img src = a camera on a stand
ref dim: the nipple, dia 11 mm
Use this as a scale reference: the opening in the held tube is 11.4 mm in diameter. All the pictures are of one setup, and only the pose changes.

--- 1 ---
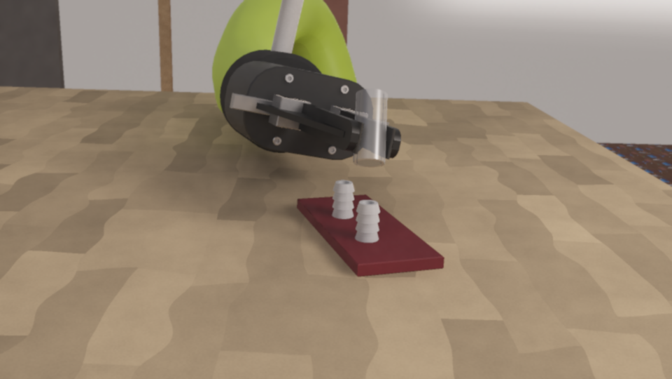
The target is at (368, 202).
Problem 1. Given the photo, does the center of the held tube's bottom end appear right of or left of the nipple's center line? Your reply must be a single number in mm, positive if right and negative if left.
-0.6
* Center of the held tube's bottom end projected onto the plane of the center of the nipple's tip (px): (367, 201)

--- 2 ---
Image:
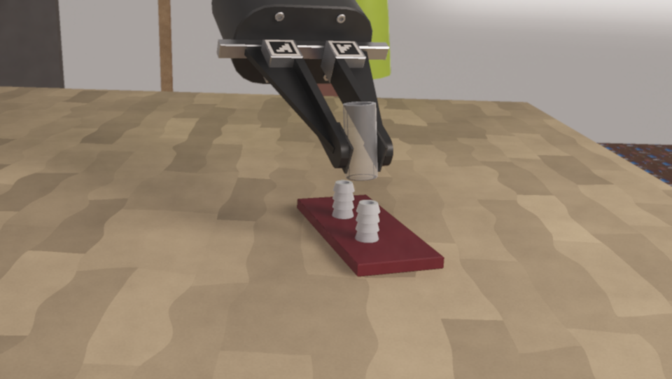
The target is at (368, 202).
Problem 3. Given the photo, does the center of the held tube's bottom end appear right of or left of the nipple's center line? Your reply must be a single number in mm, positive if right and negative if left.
-3.7
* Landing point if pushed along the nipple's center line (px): (360, 203)

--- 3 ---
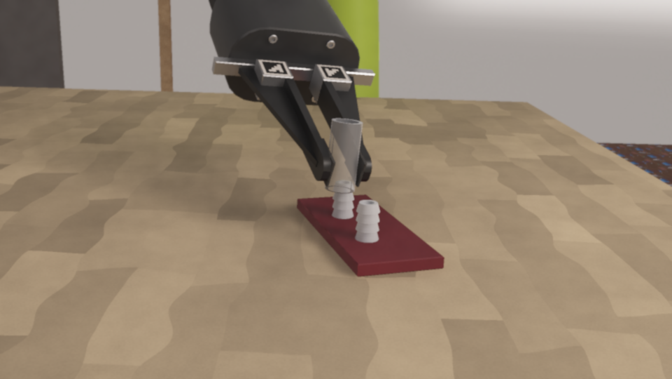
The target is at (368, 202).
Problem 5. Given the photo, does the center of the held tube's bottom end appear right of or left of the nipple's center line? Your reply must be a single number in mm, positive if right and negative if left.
-14.0
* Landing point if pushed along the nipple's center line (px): (339, 191)

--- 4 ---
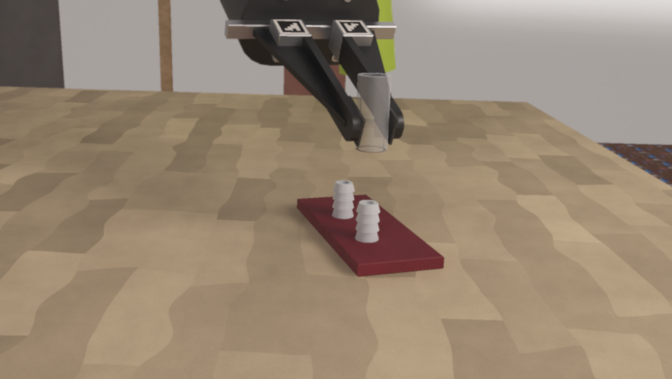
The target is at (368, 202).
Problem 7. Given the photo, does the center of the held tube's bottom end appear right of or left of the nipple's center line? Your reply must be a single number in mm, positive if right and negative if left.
0.0
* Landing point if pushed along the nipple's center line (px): (368, 202)

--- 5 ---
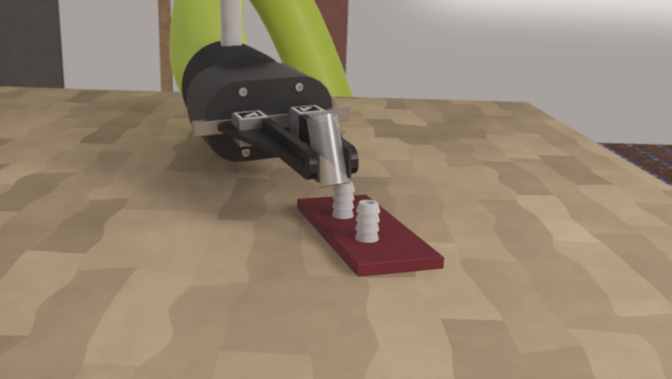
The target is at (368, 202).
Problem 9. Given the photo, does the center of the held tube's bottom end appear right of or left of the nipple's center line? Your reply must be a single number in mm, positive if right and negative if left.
-17.1
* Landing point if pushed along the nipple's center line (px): (332, 193)

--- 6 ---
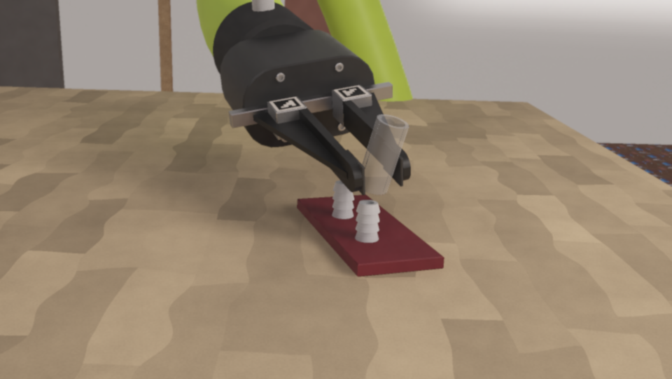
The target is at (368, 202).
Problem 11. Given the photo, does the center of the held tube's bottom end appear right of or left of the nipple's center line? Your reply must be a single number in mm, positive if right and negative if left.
1.1
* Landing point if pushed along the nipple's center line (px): (370, 202)
